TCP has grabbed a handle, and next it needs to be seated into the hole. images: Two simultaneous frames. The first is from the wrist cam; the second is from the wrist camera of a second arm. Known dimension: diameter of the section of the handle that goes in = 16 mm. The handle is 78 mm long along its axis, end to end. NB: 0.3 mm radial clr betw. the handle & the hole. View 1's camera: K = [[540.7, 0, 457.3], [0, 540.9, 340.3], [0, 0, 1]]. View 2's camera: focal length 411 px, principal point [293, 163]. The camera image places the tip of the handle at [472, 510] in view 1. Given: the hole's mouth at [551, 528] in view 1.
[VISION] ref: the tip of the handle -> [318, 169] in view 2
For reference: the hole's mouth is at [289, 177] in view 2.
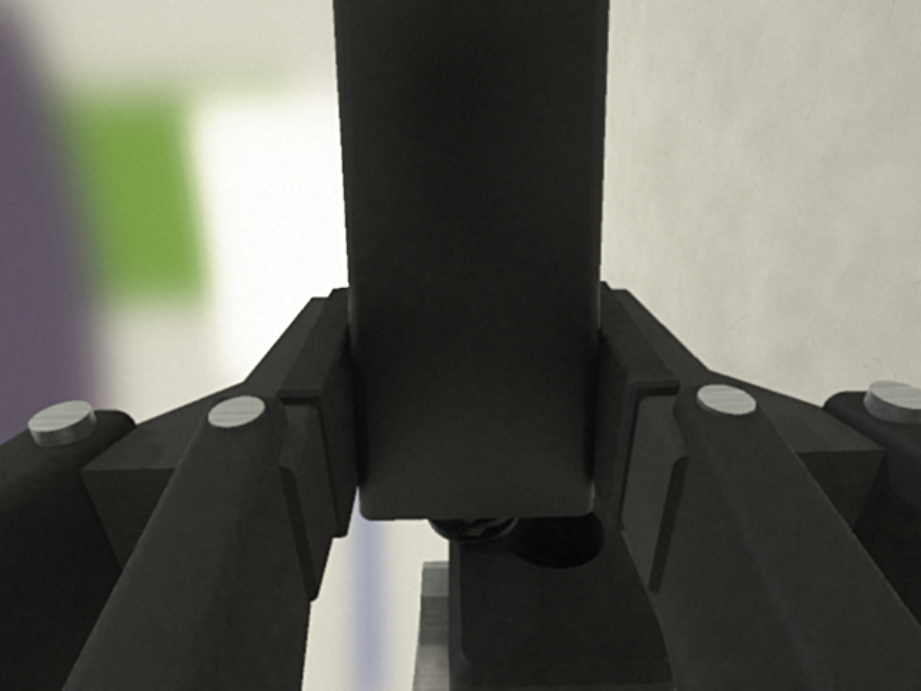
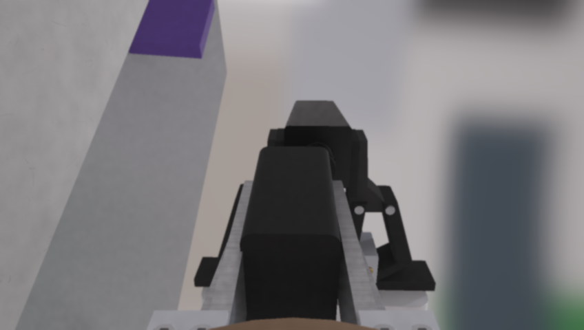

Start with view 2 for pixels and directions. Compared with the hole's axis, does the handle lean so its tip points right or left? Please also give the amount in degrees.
0.3° left
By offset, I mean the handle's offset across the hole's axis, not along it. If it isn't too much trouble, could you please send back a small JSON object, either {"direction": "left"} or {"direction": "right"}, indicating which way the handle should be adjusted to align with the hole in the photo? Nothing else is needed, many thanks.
{"direction": "left"}
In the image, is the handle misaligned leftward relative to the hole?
No
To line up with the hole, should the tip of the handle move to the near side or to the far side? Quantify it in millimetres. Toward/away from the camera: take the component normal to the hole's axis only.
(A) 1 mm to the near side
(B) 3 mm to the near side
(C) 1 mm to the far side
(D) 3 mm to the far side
D
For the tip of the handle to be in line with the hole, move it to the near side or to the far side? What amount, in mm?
3 mm to the far side
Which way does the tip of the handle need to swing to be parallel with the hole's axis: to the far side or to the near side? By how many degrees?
4.8° to the far side
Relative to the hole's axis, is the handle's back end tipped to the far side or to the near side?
Far side
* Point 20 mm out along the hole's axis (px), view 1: [558, 418]
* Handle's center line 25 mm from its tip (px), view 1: [471, 379]
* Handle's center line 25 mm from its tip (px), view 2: [316, 149]
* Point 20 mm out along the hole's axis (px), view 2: [290, 156]
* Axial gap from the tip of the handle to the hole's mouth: 1 mm
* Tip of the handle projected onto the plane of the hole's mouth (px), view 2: [318, 170]
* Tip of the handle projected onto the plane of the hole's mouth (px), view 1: [472, 515]
